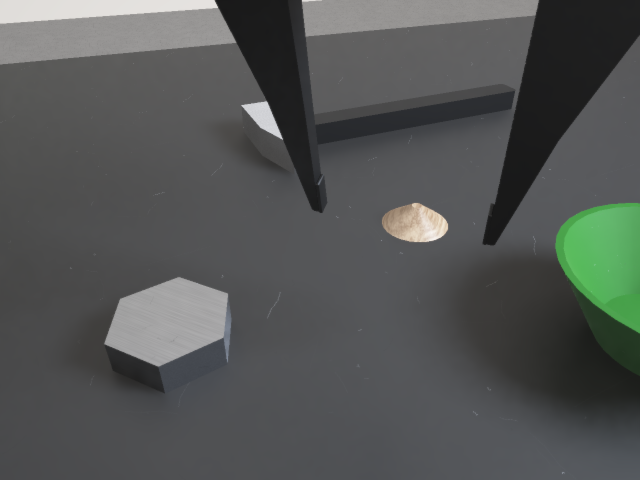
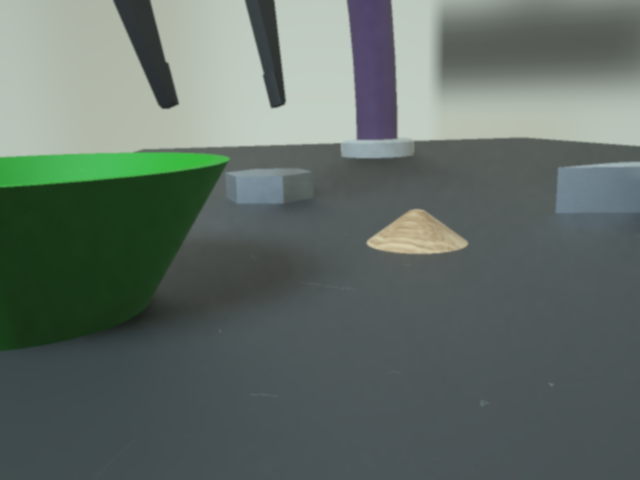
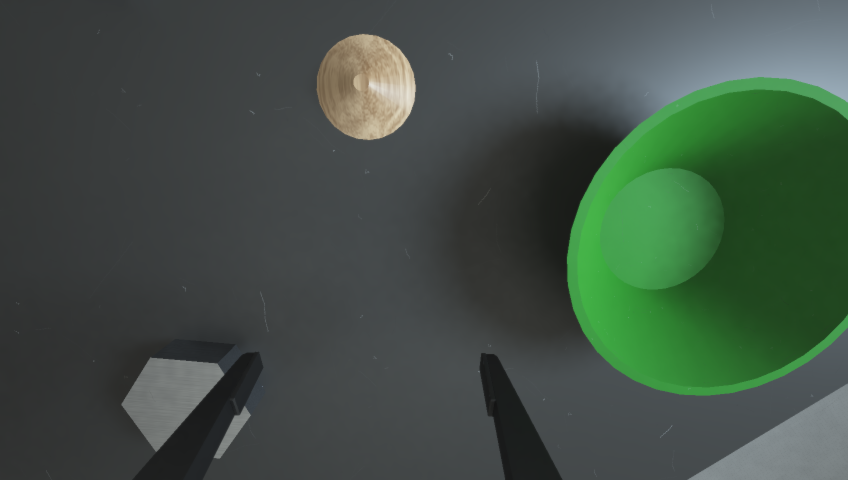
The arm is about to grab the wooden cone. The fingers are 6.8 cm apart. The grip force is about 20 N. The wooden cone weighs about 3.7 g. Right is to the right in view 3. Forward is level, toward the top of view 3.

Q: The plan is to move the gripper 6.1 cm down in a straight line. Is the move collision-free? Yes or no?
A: No
